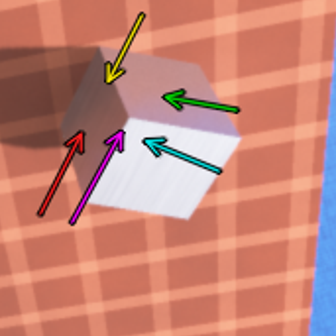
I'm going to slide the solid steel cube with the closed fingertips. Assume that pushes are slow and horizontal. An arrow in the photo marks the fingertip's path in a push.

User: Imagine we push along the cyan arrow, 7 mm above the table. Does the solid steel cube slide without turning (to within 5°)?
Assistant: No.
